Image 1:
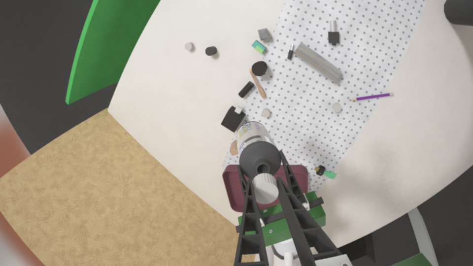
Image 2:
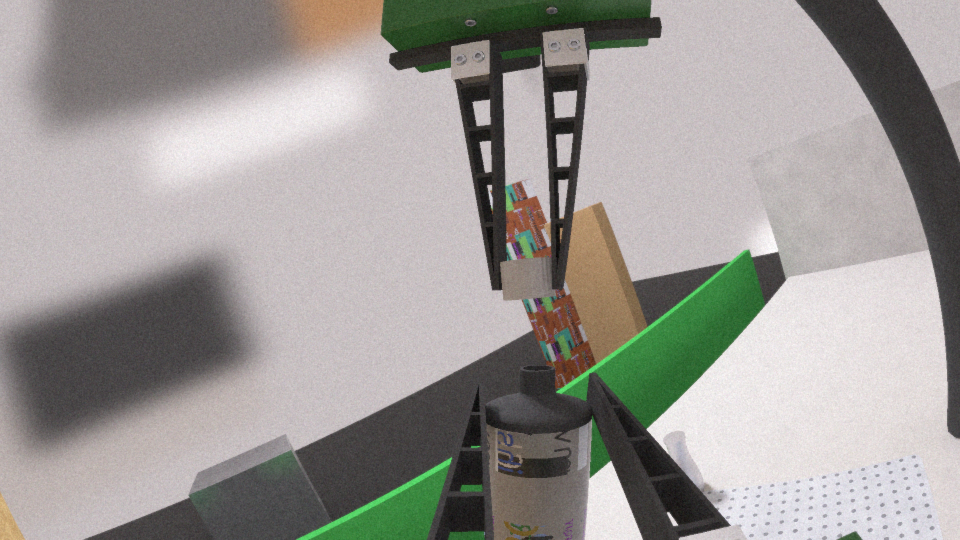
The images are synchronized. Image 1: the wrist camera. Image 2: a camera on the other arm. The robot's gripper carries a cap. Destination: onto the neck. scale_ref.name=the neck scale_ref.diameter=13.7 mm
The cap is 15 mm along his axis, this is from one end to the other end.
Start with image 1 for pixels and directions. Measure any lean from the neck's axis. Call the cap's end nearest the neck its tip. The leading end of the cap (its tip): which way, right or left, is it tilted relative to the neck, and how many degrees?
Right, 4°
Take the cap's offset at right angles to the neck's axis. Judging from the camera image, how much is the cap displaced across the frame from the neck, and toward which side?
2.8 mm toward the left
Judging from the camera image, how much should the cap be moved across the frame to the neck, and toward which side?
2.8 mm toward the right
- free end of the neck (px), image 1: (263,169)
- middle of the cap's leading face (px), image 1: (264,183)
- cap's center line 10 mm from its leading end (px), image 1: (265,190)
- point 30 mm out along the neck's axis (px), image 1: (268,186)
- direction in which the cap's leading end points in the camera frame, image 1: [0.04, -0.31, 0.95]
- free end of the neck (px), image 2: (537,367)
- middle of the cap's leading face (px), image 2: (529,298)
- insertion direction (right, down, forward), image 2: [0.01, 1.00, -0.03]
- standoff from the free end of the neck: 27.2 mm
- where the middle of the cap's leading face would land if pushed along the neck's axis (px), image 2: (530,367)
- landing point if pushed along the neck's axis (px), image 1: (259,169)
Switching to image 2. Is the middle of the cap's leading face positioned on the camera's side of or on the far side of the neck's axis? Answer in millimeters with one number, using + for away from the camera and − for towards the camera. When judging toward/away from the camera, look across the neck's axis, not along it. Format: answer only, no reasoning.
1.3
